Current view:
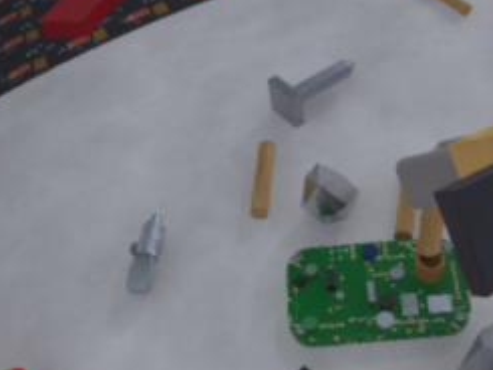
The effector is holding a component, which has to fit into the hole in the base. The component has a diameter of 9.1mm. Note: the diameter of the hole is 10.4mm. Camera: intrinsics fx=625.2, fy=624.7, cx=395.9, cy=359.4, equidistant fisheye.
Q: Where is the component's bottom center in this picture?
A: [428, 247]
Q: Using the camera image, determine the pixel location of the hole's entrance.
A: [430, 258]
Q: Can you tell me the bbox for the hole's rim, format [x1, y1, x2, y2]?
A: [418, 248, 442, 267]
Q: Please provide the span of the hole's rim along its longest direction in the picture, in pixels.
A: 24 px
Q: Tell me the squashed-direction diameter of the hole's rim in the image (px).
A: 20 px
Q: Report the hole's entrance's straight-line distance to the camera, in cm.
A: 27.2 cm
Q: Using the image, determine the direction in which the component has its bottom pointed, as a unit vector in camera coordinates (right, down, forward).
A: [-0.07, 0.54, 0.84]
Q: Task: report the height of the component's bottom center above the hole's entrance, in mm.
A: 28.2 mm
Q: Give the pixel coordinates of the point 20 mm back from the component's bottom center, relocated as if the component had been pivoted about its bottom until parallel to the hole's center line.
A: [431, 215]
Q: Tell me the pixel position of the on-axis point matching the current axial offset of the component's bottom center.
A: [435, 218]
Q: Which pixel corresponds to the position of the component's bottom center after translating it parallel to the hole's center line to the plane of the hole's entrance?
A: [423, 286]
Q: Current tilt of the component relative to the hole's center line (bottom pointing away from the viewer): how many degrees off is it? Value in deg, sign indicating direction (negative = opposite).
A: -7.9
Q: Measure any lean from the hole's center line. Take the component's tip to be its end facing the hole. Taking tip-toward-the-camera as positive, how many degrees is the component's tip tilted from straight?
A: 7.9 degrees
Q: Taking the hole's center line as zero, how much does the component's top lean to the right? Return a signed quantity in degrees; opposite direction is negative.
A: 2.0
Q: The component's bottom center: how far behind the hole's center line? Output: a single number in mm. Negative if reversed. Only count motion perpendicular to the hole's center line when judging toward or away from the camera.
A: -14.8
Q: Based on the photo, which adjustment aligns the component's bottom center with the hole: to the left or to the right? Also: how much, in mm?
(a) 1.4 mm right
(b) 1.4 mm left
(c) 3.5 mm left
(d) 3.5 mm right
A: a
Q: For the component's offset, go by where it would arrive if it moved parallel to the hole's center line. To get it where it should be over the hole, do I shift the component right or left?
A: right
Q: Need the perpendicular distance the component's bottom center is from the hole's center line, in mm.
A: 14.8 mm
